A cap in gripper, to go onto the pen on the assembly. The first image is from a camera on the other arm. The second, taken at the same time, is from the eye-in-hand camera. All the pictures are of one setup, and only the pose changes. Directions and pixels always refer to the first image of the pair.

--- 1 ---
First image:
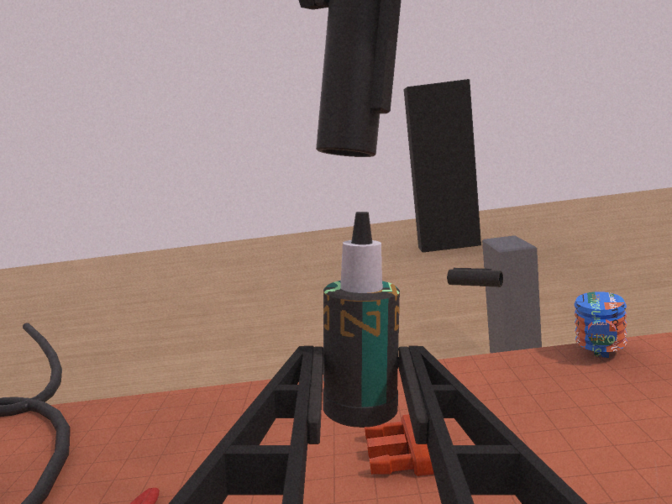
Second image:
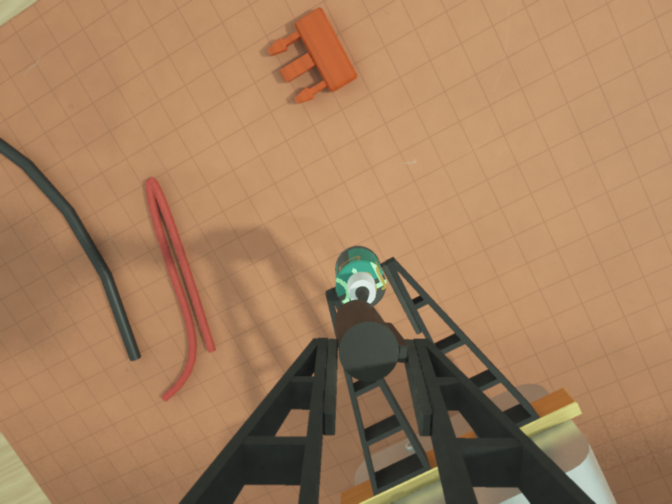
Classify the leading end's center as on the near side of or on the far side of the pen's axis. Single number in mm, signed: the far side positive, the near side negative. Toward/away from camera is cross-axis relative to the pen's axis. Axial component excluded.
-1.9

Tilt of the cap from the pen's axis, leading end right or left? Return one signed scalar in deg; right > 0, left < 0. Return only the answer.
-5

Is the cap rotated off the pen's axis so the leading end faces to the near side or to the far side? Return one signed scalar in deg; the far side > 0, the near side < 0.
-7

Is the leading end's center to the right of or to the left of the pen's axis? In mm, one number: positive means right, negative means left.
-3.6

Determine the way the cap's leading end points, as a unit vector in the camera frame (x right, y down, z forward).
[-0.09, 0.99, 0.07]

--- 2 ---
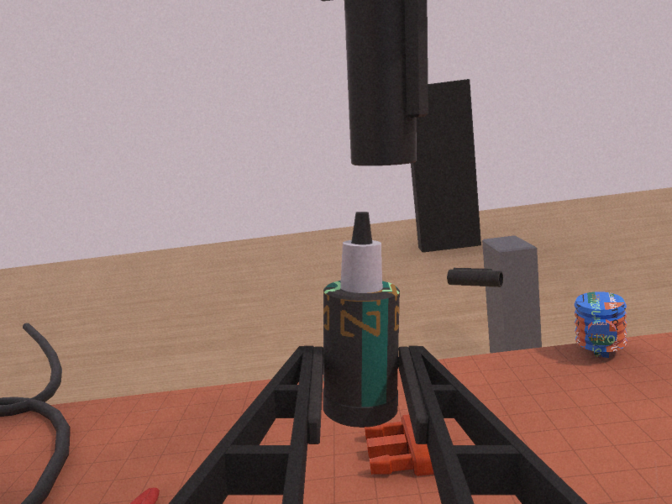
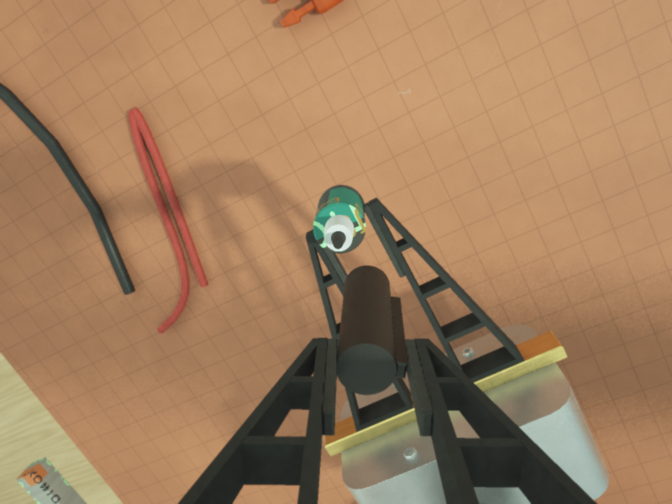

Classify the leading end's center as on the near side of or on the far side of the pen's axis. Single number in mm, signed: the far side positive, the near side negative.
-11.2

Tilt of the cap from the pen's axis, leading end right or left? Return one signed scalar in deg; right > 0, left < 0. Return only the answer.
3

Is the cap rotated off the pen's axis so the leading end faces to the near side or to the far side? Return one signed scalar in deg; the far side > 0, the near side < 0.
2

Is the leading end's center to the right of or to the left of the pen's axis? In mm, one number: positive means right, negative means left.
4.3

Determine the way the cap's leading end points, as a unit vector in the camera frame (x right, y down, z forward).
[0.05, 0.97, 0.23]

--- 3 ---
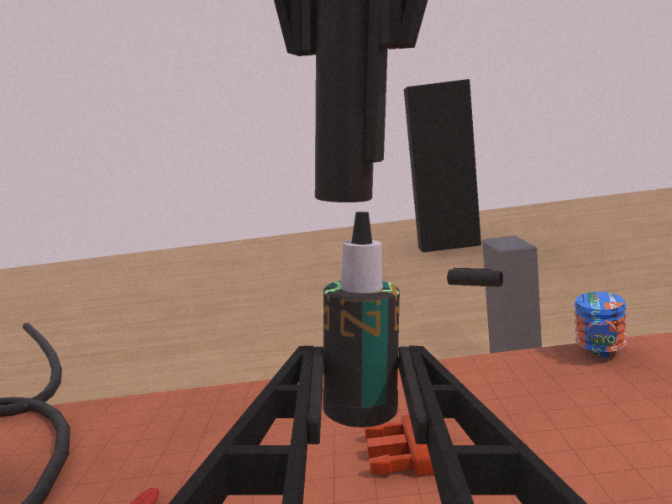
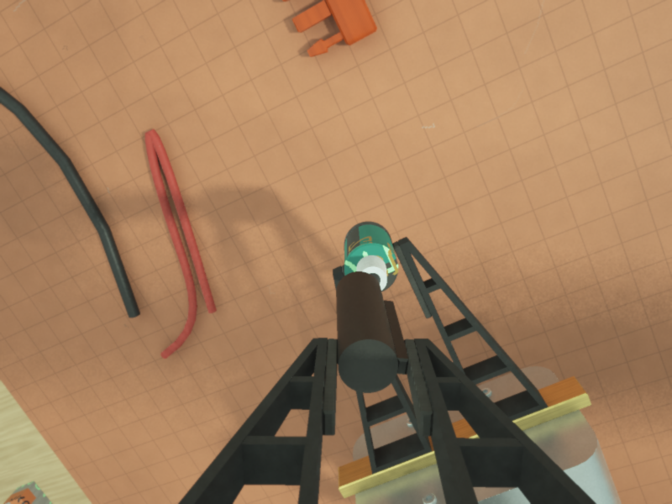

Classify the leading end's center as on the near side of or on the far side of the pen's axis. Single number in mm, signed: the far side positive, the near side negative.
1.6

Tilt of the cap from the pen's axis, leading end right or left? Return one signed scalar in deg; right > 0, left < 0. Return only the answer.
-1

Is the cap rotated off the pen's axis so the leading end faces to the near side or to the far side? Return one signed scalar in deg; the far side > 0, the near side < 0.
2

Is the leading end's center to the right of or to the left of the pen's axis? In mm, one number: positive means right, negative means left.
-4.1

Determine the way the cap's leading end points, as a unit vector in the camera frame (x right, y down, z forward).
[-0.02, 0.97, 0.22]

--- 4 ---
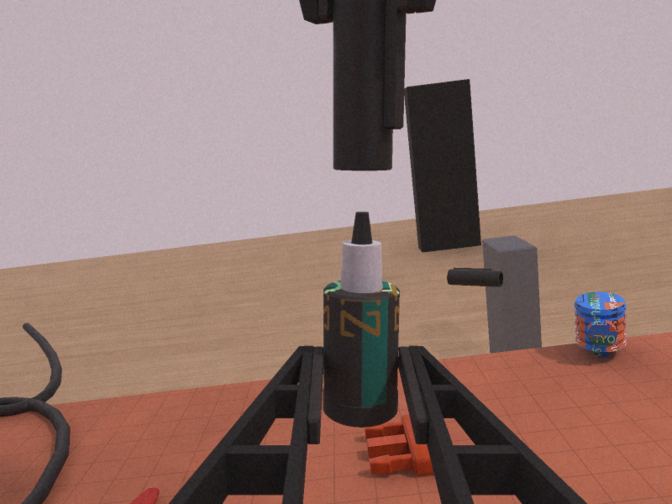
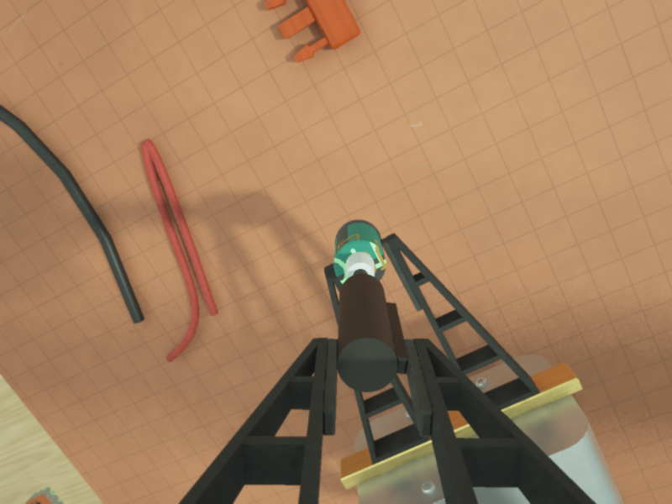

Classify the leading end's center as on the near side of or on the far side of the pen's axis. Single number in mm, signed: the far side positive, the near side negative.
0.0

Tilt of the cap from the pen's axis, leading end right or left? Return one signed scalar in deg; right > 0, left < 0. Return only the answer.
0

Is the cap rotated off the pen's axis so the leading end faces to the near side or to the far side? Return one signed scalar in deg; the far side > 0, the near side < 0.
0

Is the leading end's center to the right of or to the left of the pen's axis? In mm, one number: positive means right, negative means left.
0.0

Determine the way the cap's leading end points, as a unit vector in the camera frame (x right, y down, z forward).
[0.00, 0.98, 0.19]

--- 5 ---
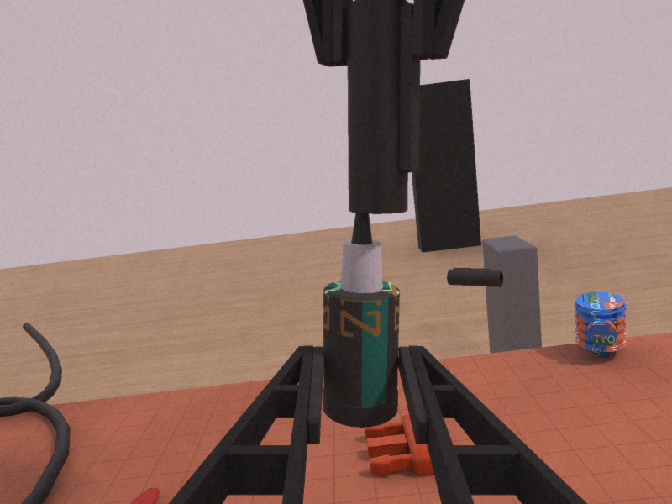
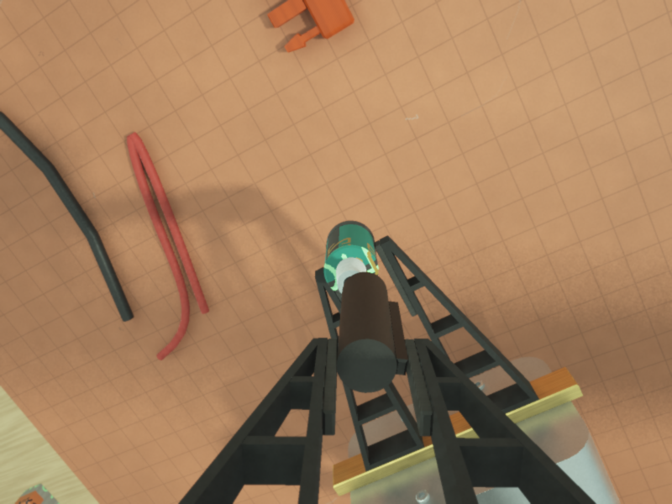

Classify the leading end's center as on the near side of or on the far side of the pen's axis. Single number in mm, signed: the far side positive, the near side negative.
-1.3

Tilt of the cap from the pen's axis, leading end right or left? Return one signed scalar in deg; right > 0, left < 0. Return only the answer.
1

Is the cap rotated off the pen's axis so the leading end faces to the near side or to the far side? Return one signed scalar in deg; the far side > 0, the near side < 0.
-1

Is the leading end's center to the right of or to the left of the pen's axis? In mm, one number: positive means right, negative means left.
3.4

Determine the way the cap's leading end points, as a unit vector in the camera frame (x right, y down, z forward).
[0.01, 0.99, 0.17]
